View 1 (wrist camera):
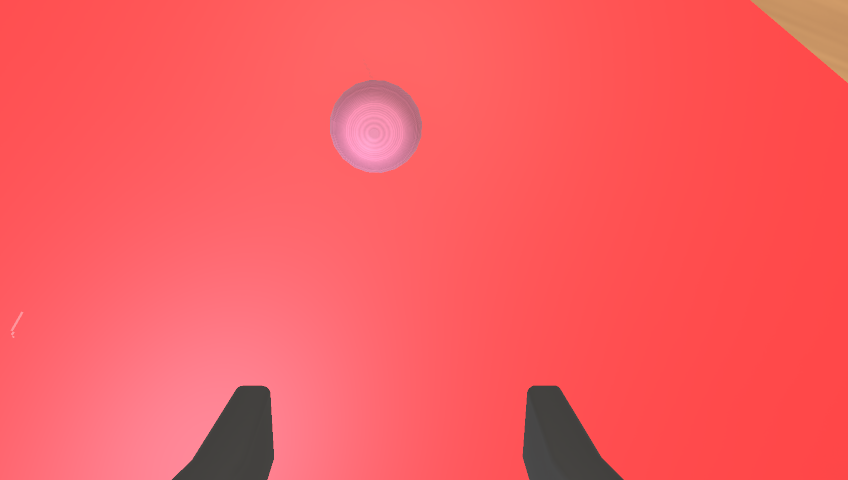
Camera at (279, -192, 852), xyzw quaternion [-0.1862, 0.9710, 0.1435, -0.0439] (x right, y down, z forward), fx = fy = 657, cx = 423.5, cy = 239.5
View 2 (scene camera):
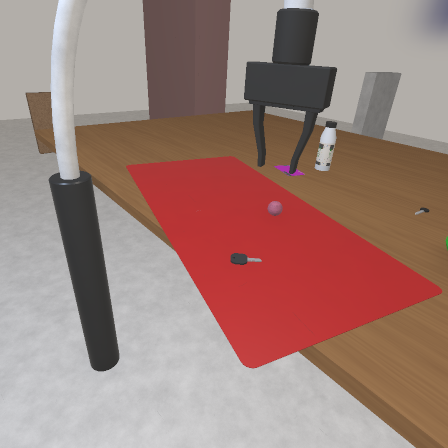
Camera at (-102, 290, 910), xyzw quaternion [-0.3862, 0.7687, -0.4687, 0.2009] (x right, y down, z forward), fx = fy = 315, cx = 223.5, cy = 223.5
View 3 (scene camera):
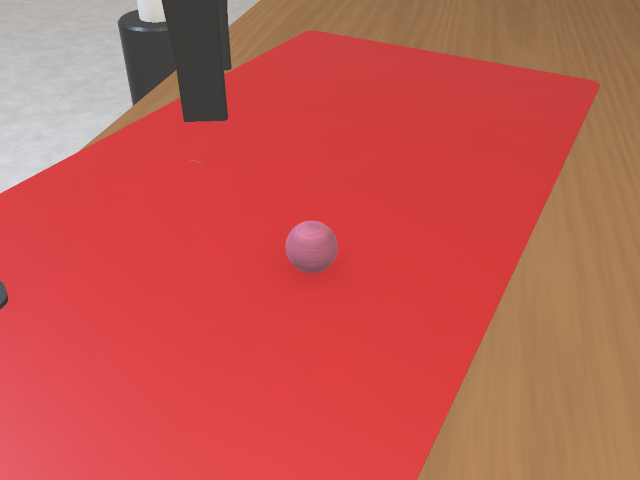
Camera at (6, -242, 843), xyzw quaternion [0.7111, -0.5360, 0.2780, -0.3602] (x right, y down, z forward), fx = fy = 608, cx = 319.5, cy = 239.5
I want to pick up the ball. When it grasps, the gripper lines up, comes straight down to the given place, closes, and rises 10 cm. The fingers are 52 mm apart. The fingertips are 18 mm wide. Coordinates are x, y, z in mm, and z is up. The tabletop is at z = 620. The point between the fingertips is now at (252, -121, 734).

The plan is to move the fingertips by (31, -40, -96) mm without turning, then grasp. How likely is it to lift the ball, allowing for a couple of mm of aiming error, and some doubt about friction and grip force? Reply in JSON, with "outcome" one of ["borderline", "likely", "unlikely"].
{"outcome": "likely"}

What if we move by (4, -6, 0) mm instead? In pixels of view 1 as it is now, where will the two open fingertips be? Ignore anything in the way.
(263, 397) and (519, 396)

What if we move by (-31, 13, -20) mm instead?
(391, 463) and (601, 462)

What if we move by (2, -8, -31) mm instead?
(296, 324) and (507, 324)

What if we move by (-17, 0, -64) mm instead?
(367, 322) and (538, 323)

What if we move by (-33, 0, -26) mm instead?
(420, 407) and (625, 407)

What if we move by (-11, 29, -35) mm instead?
(301, 451) and (493, 450)
